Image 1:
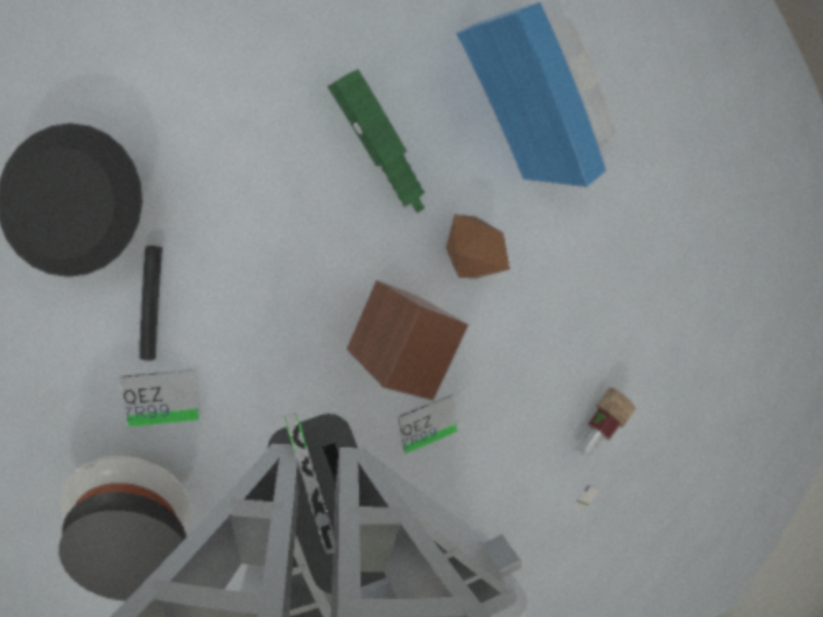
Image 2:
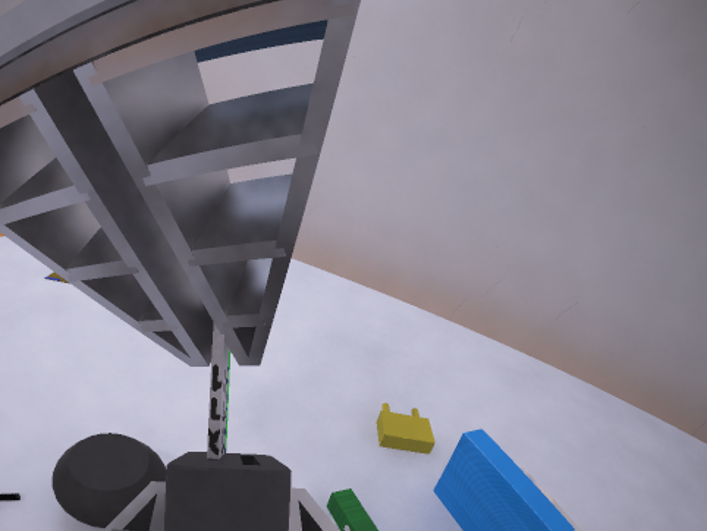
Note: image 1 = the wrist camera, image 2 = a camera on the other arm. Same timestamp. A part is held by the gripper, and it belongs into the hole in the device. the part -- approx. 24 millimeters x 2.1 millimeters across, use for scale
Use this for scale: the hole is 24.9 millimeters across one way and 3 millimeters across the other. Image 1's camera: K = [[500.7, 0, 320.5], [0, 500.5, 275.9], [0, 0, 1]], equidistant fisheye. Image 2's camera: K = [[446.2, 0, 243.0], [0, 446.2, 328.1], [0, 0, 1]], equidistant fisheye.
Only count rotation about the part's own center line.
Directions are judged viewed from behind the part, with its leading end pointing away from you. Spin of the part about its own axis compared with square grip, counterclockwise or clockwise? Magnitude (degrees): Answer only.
19.8 deg counterclockwise
